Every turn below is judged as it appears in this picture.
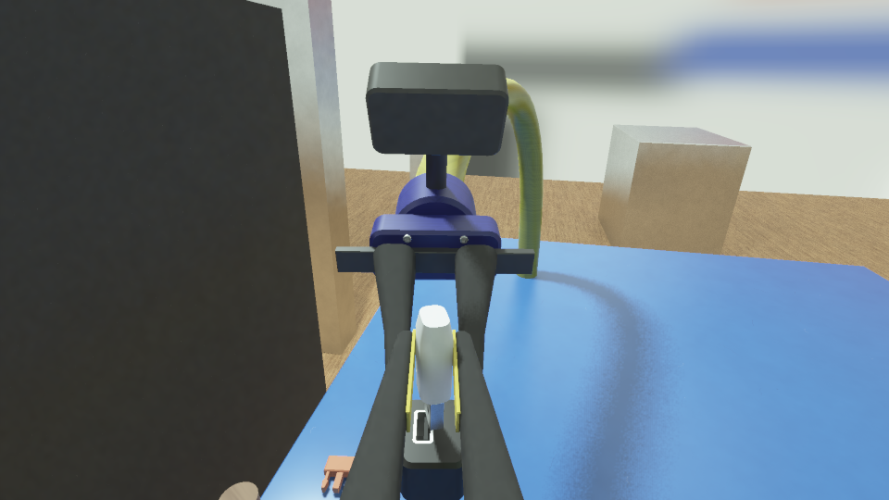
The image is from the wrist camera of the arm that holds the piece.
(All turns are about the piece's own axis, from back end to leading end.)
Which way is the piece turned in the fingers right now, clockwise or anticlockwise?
Anticlockwise
